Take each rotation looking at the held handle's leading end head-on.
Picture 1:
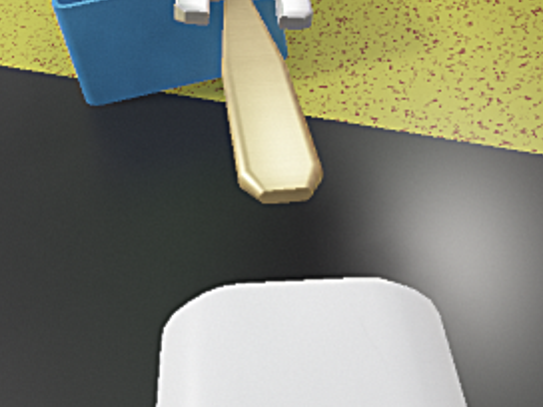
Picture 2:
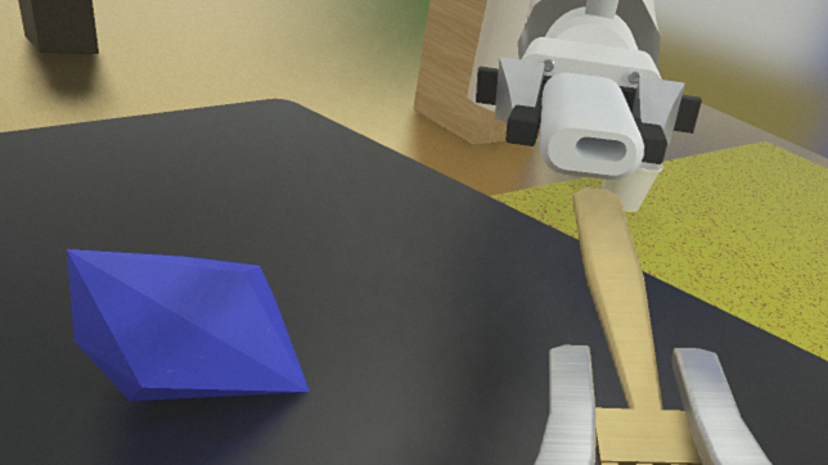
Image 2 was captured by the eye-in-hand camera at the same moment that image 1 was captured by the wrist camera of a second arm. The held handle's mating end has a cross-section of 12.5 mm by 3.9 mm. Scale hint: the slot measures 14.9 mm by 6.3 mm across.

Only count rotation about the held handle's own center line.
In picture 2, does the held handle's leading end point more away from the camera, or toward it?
Away
